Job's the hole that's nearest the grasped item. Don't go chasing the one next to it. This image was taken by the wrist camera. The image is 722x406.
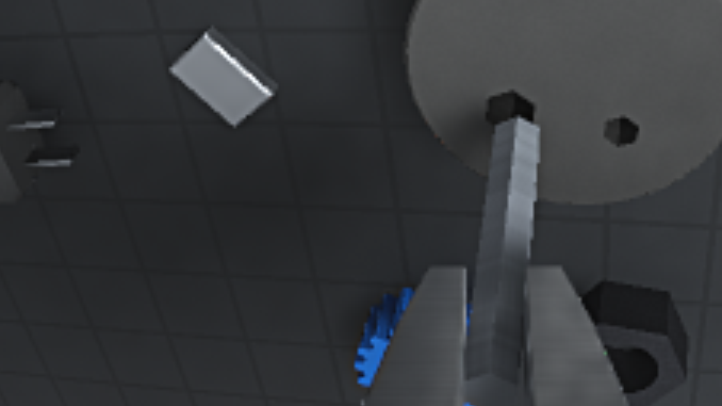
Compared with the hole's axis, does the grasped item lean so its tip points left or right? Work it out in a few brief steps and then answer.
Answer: Tip at [517, 136]
50 mm back along its center line: [496, 329]
If it were straight, that would be at [478, 322]
The difference has a component of 19.2 px right
At about 6.33 px/mm, that's 19.2 / 6.33 = 3.0 mm
Its rear end leans asin(3.0 / 50) = 3° that way, so its tip points left
=> left

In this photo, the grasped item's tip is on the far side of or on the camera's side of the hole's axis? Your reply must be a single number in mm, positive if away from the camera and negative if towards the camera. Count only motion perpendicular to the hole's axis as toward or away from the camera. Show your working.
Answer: Tip at [517, 136], hole at [510, 112]
Gap along the axis ≈ 12.4 mm
Pushed straight in, it lands at [524, 100]
Its miss has a component of 14.8 px towards the camera
Scale that way ≈ 4.04 px/mm
Offset = 14.8 / 4.04 = 3.7 mm
=> -3.7

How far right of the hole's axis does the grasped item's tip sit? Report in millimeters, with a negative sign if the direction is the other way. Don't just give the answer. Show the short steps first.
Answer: Tip at [517, 136], hole at [510, 112]
Gap along the axis ≈ 12.4 mm
Pushed straight in, it lands at [524, 100]
Its miss has a component of 11.7 px right
Scale that way ≈ 4.96 px/mm
Offset = 11.7 / 4.96 = 2.4 mm
=> 2.4

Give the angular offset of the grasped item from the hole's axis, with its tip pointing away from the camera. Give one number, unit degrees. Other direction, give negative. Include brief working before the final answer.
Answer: If it were straight, the grasped item would be seen about 37° from end-on
It's seen about 38° from end-on
Its rear end leans 38 - 37 = 1° away from the camera, so its tip points towards the camera
=> -1
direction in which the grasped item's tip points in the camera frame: [0.08, -0.72, 0.69]
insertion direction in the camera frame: [0.14, -0.70, 0.70]
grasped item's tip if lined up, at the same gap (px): [502, 148]
